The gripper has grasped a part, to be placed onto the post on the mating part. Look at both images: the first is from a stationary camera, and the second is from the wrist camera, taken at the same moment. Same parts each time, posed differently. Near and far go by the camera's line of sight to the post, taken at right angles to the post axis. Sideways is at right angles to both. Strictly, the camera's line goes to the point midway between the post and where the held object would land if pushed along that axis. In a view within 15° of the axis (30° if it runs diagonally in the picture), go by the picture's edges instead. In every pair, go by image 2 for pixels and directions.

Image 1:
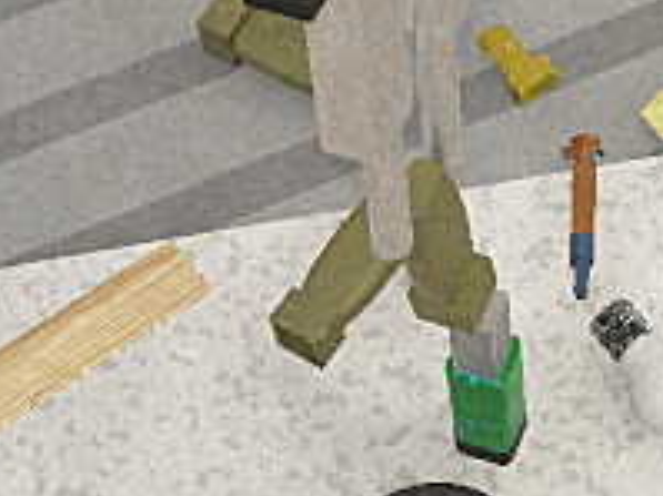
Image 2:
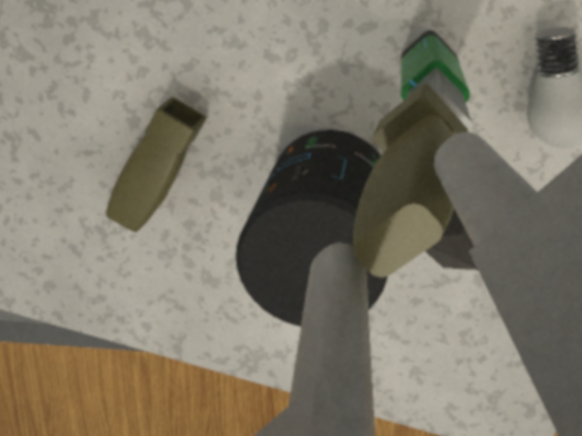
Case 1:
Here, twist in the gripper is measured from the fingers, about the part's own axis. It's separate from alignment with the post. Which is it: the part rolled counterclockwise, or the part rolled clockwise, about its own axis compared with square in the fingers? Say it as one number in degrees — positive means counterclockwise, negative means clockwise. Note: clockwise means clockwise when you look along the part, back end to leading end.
-1
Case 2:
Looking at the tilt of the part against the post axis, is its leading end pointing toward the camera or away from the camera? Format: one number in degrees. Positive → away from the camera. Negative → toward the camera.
1
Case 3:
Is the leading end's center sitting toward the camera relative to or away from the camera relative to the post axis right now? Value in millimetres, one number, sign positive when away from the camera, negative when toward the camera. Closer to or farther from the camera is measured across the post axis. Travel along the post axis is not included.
-2.6
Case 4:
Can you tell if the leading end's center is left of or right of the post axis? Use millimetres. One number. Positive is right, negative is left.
-5.3
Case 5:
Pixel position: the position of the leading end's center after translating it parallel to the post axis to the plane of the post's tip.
(422, 118)

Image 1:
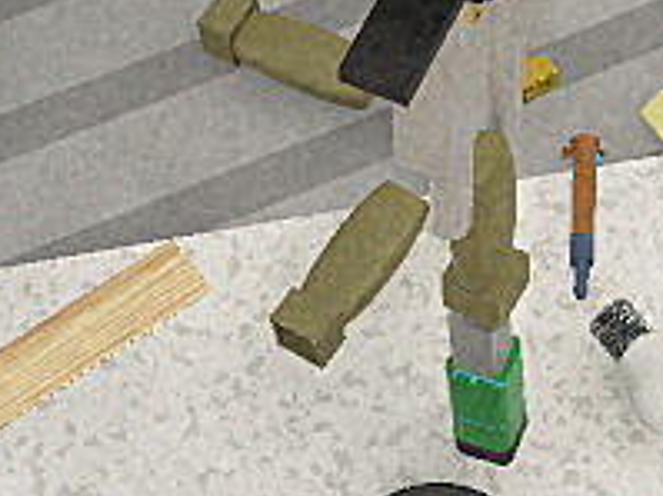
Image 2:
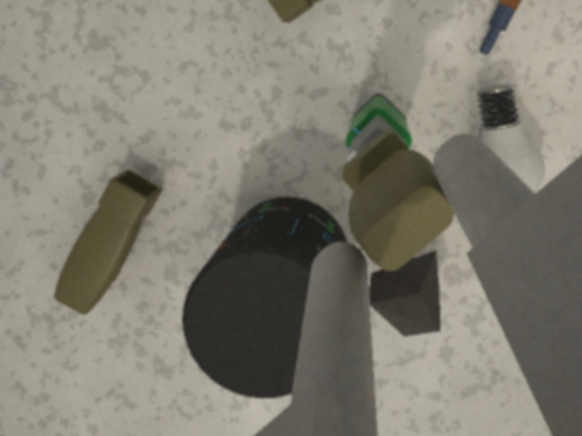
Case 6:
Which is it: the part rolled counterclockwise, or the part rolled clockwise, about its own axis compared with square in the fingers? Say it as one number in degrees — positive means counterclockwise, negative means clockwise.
-3
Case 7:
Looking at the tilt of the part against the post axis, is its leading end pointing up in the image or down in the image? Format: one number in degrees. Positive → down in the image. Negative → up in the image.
4
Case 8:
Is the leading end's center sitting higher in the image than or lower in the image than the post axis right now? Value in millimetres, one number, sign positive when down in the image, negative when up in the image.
2.2
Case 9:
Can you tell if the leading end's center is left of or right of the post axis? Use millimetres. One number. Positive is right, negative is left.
2.3
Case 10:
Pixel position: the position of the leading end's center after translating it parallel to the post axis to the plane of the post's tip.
(385, 164)

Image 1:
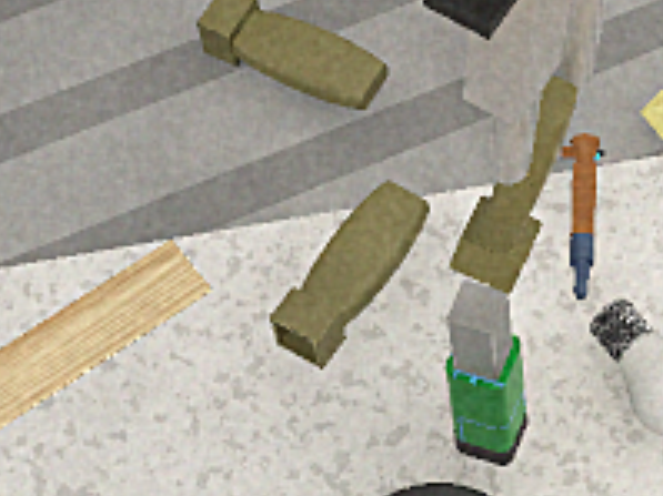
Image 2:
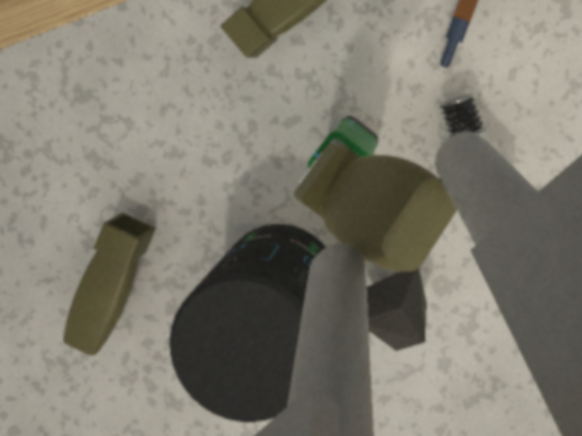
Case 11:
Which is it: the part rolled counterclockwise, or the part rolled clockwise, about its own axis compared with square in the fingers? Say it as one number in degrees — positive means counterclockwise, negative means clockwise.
9
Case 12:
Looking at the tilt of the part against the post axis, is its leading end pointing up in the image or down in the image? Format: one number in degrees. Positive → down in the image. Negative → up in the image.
6
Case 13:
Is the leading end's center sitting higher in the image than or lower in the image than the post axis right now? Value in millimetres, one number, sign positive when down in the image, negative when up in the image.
-2.4
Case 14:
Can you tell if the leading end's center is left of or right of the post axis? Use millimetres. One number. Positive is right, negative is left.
5.3
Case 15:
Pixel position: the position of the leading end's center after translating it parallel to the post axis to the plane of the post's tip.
(344, 173)

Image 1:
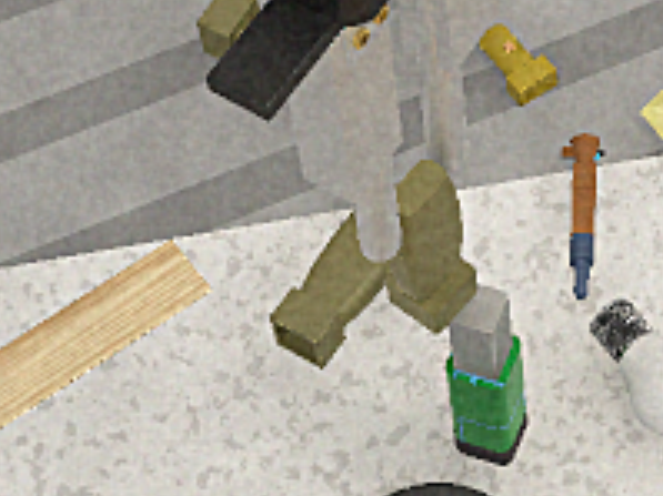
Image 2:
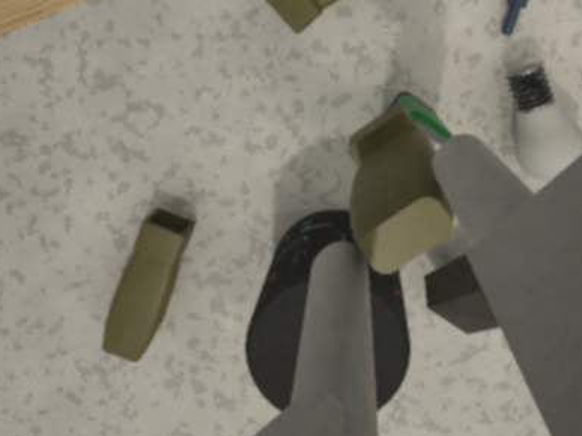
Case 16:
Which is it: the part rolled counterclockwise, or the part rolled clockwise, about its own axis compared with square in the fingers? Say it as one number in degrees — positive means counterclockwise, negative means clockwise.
-7
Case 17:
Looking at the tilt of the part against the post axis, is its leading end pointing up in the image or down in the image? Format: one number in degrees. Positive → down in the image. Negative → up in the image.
-3
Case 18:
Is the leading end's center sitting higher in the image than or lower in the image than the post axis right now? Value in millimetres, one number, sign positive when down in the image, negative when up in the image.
-7.1
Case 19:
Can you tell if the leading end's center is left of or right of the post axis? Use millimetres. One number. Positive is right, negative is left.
-11.7
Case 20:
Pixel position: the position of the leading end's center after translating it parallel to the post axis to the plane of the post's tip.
(392, 144)

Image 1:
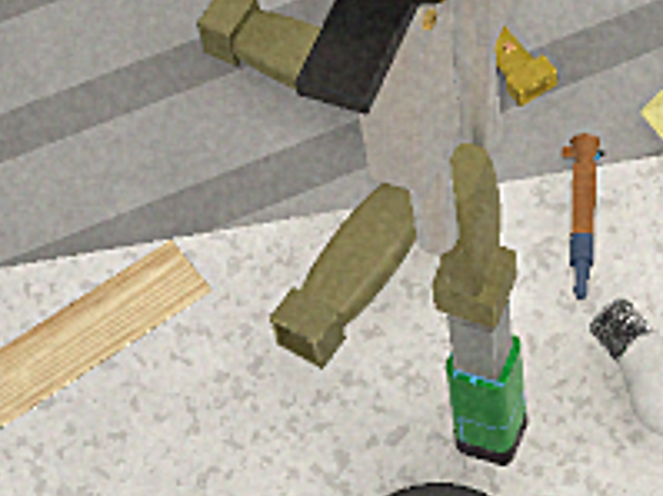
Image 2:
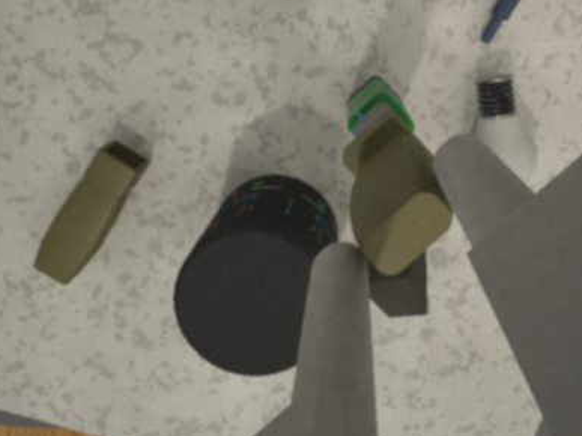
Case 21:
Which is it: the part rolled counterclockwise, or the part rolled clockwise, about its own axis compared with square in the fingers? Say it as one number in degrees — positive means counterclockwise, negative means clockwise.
0
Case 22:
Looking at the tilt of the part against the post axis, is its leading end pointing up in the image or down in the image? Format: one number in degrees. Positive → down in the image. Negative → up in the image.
0
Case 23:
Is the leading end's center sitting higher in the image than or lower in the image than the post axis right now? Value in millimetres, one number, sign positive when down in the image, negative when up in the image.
0.0
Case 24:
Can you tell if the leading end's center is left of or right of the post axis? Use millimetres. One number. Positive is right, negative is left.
0.0
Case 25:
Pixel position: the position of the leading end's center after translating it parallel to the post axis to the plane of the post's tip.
(385, 145)

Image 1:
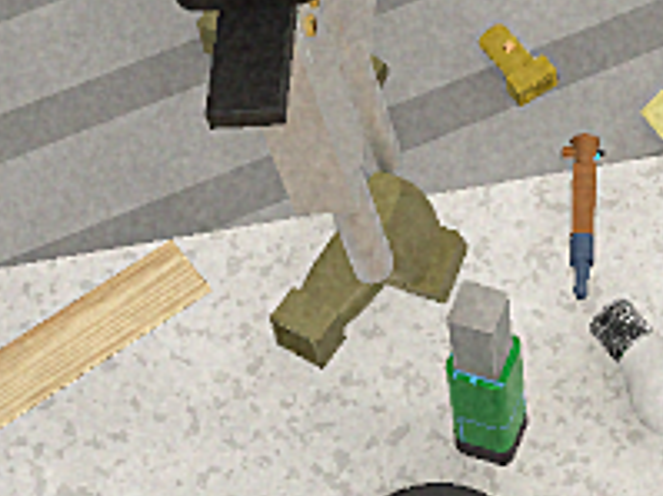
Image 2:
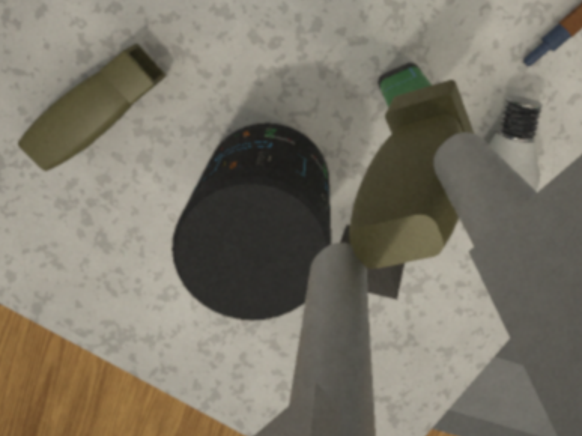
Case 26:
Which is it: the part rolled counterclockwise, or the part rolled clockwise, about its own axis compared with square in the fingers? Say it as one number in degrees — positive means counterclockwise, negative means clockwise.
-22
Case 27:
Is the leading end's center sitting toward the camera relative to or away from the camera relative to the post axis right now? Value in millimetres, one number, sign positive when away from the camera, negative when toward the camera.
-15.3
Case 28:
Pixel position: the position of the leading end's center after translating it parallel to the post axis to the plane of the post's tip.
(426, 105)
